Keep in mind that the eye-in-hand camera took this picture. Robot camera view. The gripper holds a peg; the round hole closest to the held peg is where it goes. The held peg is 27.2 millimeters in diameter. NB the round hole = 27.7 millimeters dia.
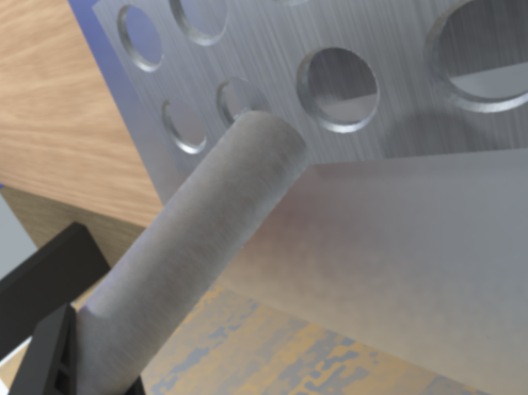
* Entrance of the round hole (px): (334, 91)
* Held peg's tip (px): (270, 144)
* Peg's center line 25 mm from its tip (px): (223, 201)
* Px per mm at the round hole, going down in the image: 3.0
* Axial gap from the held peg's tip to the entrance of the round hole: 31 mm
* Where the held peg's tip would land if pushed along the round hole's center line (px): (334, 91)
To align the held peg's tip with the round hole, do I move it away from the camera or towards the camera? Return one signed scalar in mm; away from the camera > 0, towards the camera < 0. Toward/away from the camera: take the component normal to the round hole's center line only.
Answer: 0
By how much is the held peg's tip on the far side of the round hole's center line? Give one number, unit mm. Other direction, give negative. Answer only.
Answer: 0
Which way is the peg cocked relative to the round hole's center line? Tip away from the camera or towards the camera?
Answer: Towards
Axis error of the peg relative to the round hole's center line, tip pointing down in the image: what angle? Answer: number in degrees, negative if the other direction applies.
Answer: -10
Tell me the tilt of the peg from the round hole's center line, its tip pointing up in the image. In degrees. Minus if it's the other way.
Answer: +10
